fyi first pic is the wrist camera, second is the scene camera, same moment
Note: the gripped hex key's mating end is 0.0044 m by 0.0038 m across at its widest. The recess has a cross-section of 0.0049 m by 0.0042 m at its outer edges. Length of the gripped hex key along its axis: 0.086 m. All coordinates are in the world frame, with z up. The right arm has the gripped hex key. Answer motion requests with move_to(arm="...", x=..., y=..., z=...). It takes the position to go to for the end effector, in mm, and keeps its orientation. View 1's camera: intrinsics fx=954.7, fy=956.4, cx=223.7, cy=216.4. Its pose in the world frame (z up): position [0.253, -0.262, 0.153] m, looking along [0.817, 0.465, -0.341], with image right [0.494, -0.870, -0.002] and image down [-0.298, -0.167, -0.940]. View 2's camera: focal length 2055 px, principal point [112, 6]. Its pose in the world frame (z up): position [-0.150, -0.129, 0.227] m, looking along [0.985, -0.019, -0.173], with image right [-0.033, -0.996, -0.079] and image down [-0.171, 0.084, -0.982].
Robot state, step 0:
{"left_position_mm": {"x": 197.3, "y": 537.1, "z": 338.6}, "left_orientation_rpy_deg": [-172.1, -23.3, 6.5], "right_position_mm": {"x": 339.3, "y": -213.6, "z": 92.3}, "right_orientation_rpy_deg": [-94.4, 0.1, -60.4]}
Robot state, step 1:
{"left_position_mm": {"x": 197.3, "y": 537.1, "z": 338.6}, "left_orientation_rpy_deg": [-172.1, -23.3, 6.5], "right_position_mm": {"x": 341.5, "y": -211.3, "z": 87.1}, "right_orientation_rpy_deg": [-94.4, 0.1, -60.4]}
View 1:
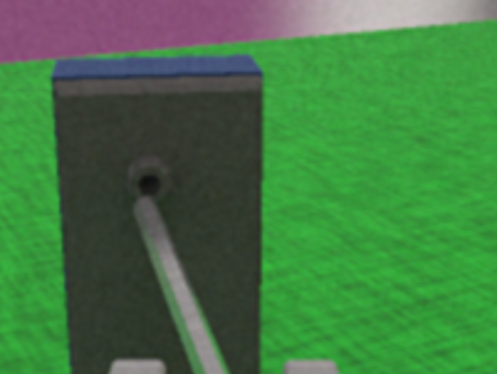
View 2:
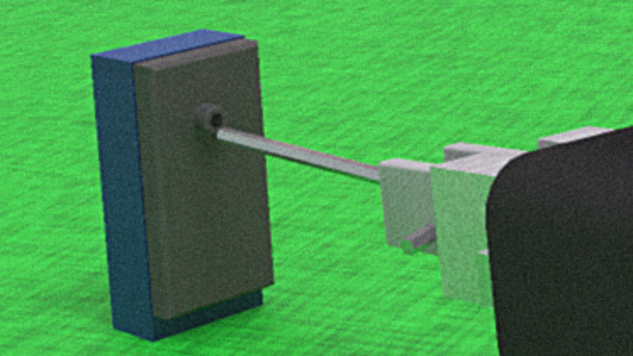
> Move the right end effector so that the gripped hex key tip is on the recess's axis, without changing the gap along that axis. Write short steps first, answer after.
Now at {"x": 341.5, "y": -211.3, "z": 87.1}
Move by {"x": 0.7, "y": -1.0, "z": 3.2}
x: 341.5 + 0.7 = 342.2
y: -211.3 - 1.0 = -212.3
z: 87.1 + 3.2 = 90.3
Final answer: move_to(arm="right", x=342.2, y=-212.3, z=90.3)
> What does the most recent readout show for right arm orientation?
[-94.4, 0.1, -60.4]
